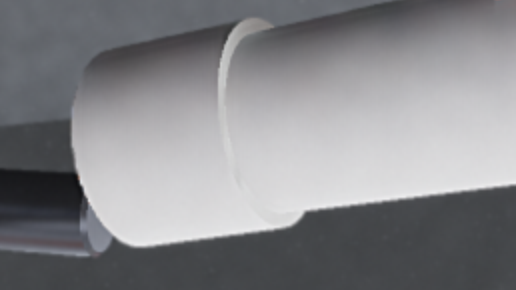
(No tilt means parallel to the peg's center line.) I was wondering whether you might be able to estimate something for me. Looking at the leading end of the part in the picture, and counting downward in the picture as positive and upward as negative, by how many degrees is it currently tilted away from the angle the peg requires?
+11°

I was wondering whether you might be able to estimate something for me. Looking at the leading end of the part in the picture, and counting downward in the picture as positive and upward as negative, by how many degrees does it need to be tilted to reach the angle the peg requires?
-11°

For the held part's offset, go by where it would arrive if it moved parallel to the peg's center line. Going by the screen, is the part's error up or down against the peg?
The error is up on the screen.

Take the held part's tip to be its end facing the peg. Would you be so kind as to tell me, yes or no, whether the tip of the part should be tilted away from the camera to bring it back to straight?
No

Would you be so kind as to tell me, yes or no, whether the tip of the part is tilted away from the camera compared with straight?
Yes

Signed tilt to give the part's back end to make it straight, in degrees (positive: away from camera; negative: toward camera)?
+10°
